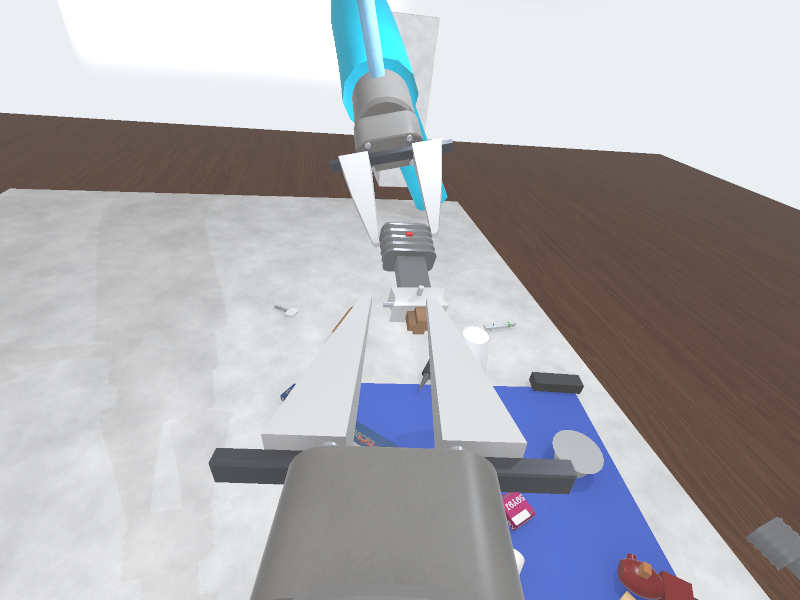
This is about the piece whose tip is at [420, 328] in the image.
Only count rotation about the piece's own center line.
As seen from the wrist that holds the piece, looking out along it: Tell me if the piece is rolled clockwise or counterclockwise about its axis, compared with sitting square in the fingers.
counterclockwise
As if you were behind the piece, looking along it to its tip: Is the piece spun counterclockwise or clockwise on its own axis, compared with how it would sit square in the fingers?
counterclockwise
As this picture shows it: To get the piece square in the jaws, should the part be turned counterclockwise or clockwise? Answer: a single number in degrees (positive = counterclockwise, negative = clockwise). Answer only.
16
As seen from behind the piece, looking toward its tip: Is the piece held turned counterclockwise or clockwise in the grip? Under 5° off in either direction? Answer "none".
counterclockwise
